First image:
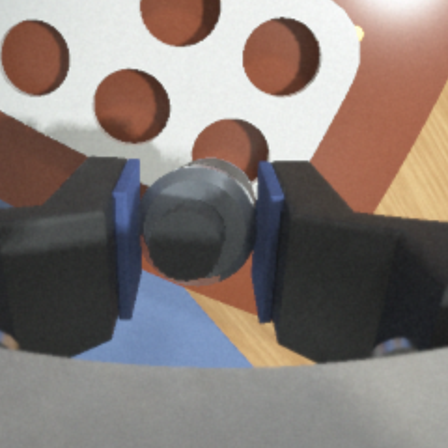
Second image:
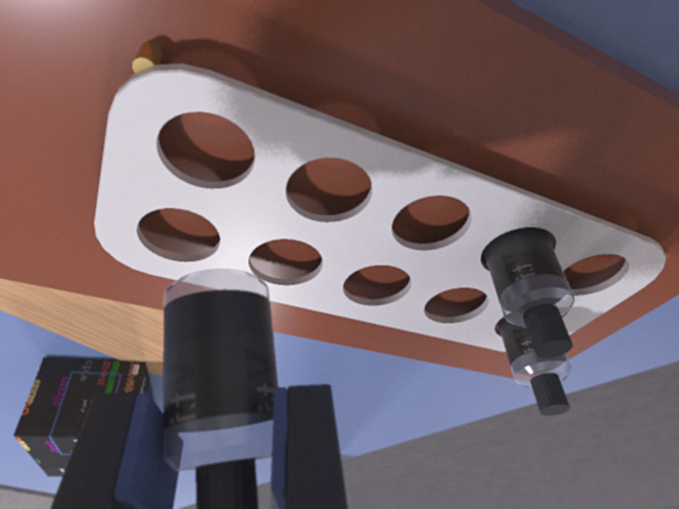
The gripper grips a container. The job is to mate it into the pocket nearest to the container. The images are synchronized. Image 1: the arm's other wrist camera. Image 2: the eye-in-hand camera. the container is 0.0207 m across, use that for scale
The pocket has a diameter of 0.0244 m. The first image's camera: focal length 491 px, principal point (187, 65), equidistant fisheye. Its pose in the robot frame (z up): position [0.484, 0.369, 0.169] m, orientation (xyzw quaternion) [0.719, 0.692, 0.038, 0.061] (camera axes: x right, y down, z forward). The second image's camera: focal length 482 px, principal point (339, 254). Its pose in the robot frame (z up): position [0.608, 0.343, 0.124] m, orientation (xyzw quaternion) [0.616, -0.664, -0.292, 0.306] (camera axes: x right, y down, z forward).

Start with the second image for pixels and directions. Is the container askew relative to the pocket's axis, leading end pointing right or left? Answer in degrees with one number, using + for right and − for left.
-10
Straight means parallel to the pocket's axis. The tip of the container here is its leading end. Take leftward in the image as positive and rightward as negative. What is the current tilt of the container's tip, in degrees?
10°
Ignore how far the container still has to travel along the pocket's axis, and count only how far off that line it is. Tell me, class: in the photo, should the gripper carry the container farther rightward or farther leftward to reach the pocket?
It should carry it farther leftward.
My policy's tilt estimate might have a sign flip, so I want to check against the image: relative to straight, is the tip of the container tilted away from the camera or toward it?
The tip is tilted toward the camera.
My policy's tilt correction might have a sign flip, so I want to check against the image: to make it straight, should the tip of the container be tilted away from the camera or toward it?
The tip should be tilted away from the camera.
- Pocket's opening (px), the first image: (230, 156)
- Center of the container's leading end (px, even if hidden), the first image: (210, 201)
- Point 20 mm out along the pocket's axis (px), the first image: (234, 179)
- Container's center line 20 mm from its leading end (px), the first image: (202, 216)
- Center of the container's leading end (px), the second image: (217, 284)
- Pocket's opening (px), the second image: (206, 153)
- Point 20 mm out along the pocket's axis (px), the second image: (195, 208)
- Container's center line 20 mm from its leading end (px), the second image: (222, 383)
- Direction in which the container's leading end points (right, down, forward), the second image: [-0.15, -0.90, 0.40]
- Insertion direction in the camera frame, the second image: [-0.05, -0.77, 0.64]
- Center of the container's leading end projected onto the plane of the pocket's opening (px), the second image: (235, 159)
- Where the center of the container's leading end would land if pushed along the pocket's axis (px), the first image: (208, 149)
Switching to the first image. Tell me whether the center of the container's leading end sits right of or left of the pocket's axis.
Left
